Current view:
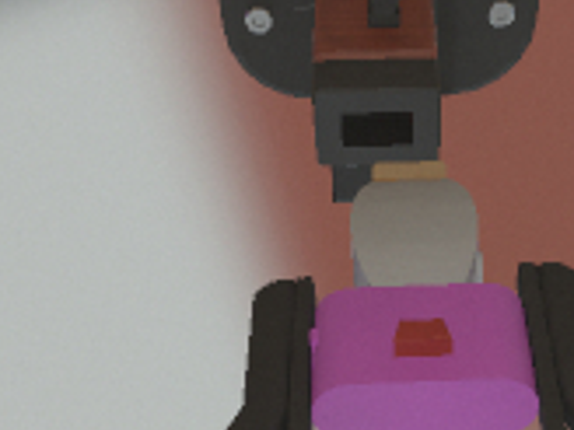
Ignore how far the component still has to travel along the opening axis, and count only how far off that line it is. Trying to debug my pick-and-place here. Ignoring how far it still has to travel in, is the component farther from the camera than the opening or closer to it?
Farther

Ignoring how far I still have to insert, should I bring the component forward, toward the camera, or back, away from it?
I should bring it forward.

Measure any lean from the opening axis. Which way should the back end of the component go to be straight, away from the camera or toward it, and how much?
Away from the camera, 4.9 degrees.

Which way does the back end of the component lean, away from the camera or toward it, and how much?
Toward the camera, 4.9 degrees.

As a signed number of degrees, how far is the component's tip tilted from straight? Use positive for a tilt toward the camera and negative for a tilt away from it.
-4.9°

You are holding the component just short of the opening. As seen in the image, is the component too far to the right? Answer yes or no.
Yes
